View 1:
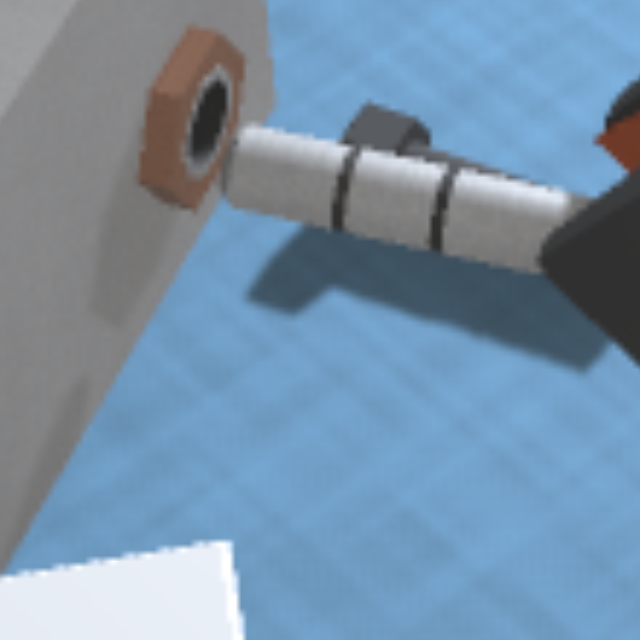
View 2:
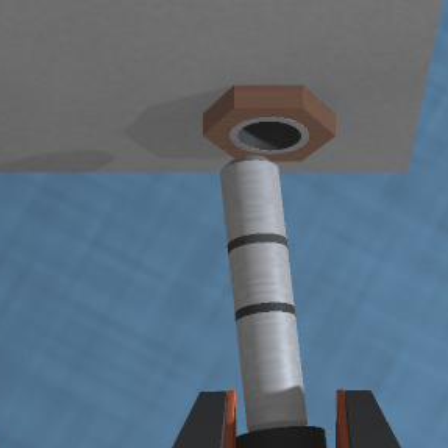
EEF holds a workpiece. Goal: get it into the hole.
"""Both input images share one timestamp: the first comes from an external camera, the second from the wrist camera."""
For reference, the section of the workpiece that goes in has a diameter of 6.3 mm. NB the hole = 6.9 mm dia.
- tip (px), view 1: (228, 163)
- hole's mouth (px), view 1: (208, 122)
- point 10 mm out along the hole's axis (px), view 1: (330, 153)
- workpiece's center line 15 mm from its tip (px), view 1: (421, 204)
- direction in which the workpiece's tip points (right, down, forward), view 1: [-0.97, -0.19, 0.13]
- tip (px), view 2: (248, 163)
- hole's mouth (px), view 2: (269, 135)
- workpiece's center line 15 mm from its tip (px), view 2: (263, 297)
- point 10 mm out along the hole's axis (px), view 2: (269, 222)
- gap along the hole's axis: 2.6 mm
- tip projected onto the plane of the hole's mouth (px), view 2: (248, 141)
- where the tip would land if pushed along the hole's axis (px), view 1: (196, 155)
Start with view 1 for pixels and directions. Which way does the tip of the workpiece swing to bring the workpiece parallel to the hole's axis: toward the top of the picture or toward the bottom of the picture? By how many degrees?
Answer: up, 2 deg
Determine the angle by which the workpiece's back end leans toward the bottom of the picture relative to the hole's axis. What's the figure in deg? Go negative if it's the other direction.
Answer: -2
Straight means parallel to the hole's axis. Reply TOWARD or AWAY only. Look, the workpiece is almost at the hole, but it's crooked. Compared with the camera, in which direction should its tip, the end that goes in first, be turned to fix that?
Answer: AWAY
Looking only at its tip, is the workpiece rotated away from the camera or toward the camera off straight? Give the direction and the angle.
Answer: Toward the camera, 7°
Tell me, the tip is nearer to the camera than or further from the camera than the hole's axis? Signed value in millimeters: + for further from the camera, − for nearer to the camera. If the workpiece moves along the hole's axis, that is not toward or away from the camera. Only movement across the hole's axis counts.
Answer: -0.5
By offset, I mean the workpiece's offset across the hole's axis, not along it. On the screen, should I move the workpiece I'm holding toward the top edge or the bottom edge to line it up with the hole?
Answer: top
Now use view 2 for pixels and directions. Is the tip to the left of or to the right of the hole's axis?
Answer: left
